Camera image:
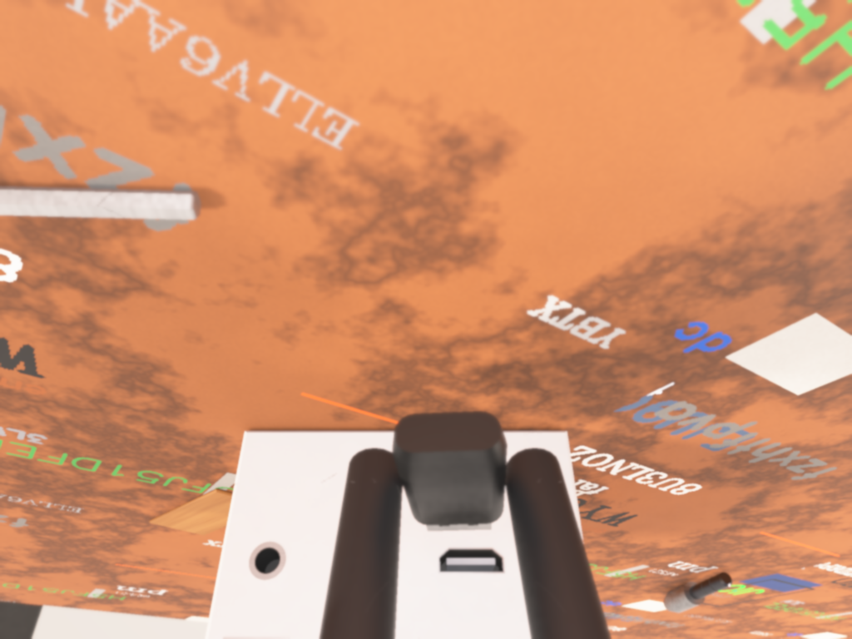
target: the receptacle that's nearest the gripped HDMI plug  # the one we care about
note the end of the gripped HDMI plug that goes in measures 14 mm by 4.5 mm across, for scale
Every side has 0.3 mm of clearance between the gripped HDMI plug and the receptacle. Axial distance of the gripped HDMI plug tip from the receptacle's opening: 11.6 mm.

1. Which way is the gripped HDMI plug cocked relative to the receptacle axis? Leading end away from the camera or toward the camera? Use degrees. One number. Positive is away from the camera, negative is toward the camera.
1
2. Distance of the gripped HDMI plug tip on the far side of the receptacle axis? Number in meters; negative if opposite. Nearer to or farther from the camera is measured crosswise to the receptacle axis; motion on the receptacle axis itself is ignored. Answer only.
0.0047
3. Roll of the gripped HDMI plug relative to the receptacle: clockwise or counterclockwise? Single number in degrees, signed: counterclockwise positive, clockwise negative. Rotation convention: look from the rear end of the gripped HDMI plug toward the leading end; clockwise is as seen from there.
0
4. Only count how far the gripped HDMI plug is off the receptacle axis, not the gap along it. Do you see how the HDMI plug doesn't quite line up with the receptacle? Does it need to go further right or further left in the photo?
It needs to go further right.
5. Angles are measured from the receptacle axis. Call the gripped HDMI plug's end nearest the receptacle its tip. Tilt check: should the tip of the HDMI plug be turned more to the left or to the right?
left
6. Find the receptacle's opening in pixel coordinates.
(471, 560)
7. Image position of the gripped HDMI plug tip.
(459, 520)
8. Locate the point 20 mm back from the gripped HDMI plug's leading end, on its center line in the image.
(454, 488)
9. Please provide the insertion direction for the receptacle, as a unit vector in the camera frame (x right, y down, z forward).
[0.00, 0.58, 0.81]
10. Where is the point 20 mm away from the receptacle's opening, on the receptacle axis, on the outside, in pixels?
(476, 535)
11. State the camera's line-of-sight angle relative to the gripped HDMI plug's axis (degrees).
17
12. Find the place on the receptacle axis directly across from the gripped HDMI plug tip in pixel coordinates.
(474, 546)
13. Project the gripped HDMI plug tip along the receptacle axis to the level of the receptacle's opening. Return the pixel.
(457, 536)
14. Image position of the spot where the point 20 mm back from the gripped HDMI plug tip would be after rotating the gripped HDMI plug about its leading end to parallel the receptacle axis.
(463, 488)
